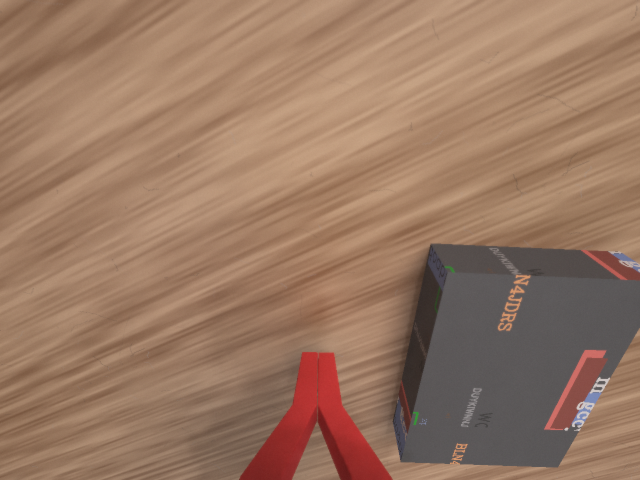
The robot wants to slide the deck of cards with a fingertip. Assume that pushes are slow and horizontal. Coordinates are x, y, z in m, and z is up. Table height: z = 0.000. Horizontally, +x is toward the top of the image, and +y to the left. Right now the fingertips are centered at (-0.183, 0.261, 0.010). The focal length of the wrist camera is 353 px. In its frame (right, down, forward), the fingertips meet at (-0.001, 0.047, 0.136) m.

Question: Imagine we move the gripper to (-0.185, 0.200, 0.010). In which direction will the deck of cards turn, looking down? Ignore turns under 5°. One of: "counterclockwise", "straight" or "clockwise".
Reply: straight

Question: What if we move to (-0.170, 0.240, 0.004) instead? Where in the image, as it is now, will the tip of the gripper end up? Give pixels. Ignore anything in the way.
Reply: (372, 324)

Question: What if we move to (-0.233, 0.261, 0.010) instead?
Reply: (318, 443)
